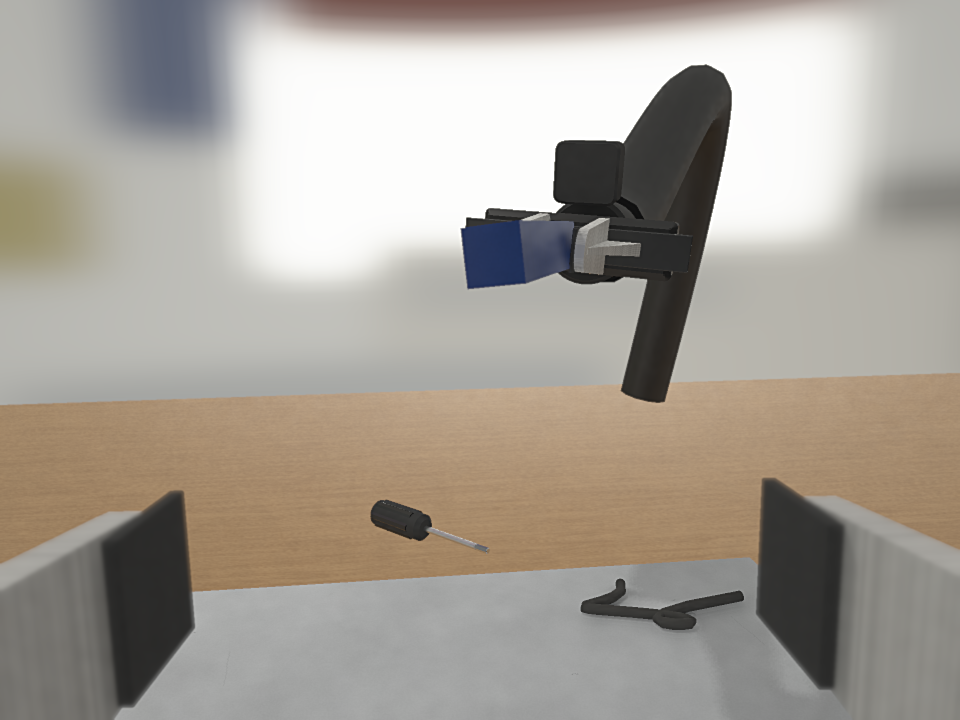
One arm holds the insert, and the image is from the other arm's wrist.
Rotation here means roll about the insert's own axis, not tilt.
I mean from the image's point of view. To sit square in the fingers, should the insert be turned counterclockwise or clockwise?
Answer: clockwise
